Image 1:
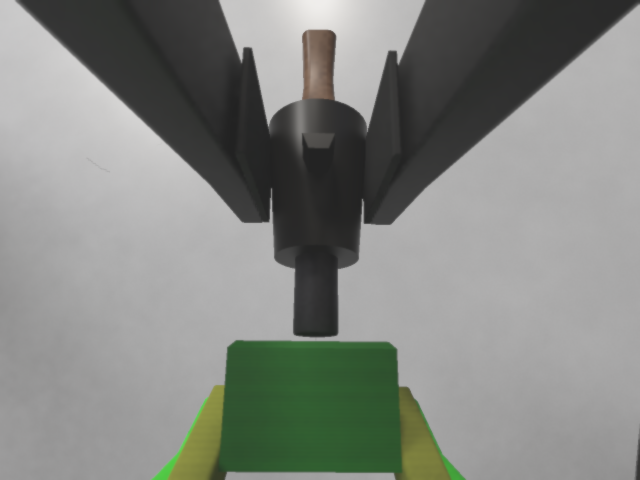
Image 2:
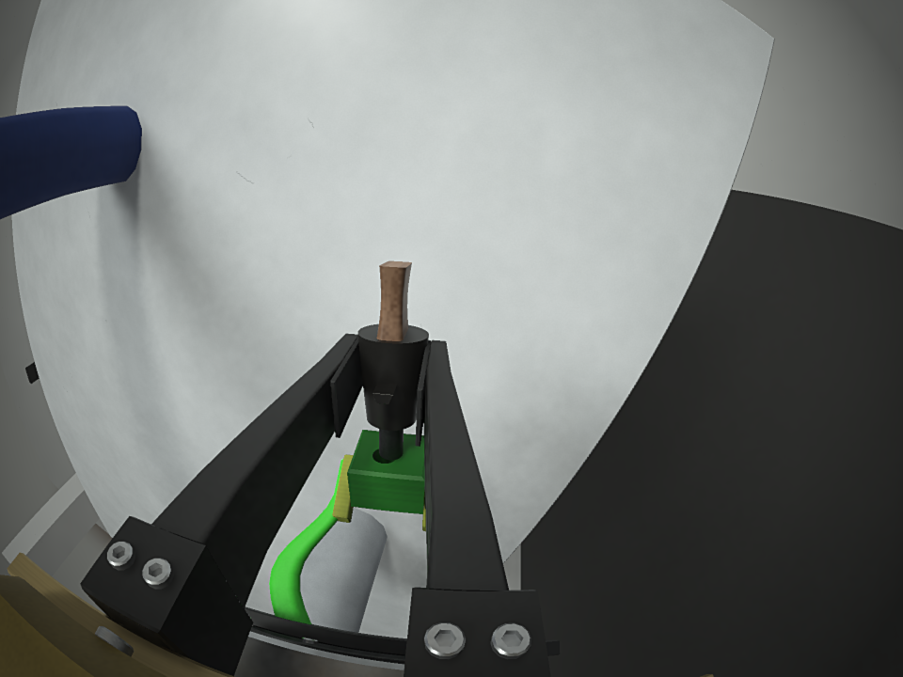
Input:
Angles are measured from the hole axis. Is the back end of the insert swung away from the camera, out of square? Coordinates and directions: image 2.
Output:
Yes

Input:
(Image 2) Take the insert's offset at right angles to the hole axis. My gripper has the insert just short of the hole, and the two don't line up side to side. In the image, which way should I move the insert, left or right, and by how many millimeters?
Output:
Left, 2.4 mm

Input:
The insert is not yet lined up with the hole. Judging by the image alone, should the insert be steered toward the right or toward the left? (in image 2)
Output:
Toward the left
